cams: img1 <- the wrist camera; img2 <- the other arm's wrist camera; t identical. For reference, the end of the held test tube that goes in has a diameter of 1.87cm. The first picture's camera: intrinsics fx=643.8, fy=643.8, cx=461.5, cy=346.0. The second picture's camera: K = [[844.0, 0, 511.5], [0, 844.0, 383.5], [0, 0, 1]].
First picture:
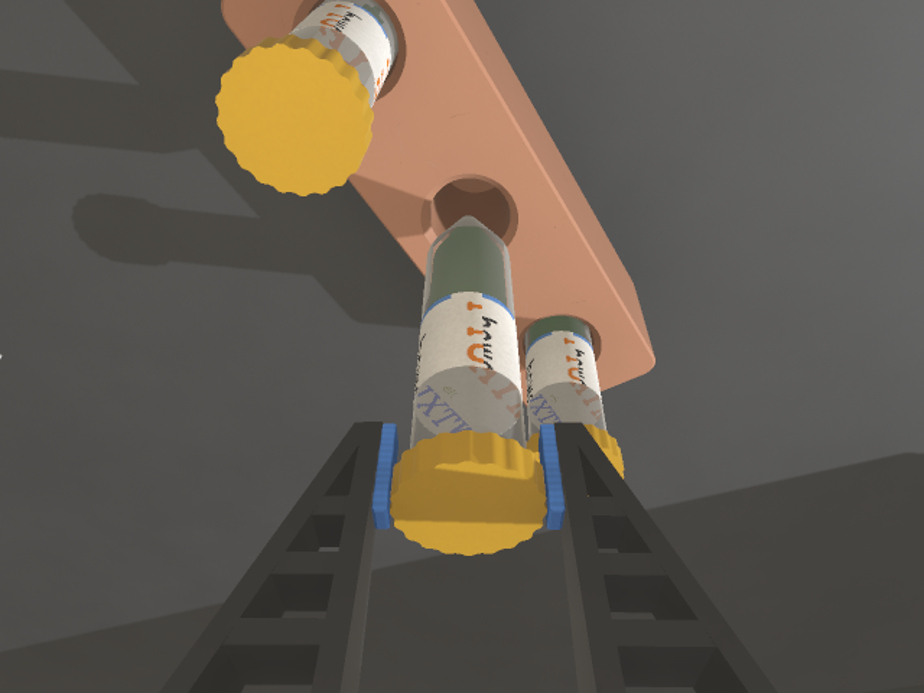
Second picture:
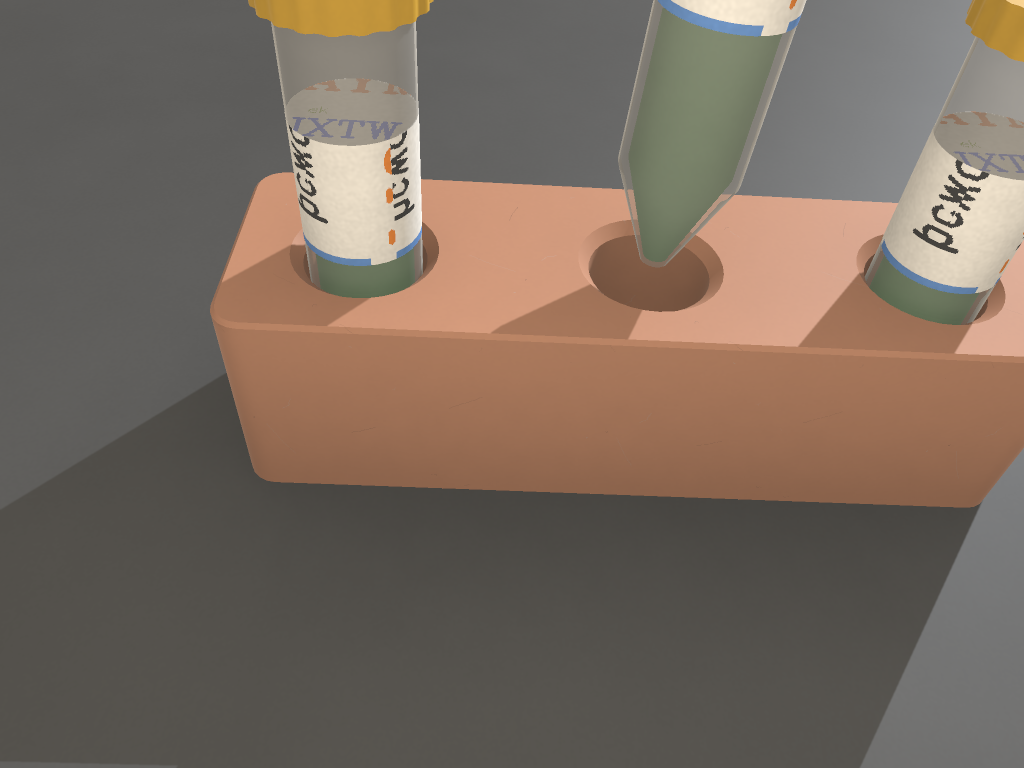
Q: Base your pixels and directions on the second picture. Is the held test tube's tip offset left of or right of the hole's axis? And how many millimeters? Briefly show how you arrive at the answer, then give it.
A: Tip at [653, 258], hole at [650, 262]
Gap along the axis ≈ 1.3 mm
Pushed straight in, it lands at [652, 264]
Its miss has a component of 2.0 px right
Scale that way ≈ 6.11 px/mm
Offset = 2.0 / 6.11 = 0.3 mm
So: 0.3 mm right

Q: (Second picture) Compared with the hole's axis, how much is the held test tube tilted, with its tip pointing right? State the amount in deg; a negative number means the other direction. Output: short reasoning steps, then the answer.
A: Tip at [653, 258]
30 mm back along its center line: [703, 85]
If it were straight, that would be at [692, 86]
The difference has a component of 10.8 px right
At about 7.31 px/mm, that's 10.8 / 7.31 = 1.5 mm
Its back end leans asin(1.5 / 30) = 3° that way, so its tip points left
So: -3

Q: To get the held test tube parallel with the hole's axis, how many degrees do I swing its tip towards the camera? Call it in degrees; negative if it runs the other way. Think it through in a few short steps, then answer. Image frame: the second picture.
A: If it were straight, the held test tube would be seen about 53° from end-on
It's seen about 55° from end-on
Its back end leans 55 - 53 = 2° farther from the camera, so its tip points closer to the camera
So: -2

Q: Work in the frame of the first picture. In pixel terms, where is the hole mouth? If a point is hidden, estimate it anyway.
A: [469, 220]

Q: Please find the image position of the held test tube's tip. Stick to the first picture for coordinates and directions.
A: [468, 224]

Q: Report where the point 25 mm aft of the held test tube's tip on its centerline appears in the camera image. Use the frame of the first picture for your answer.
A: [468, 283]

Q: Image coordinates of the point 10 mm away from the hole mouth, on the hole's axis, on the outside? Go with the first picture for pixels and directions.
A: [467, 240]

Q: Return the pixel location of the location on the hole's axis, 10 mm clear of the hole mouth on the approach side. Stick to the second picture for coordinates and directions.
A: [661, 212]

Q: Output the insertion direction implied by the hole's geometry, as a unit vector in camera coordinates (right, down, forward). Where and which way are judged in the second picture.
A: [-0.05, 0.68, 0.73]

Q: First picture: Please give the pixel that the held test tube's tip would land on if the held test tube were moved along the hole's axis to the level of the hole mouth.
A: [468, 221]
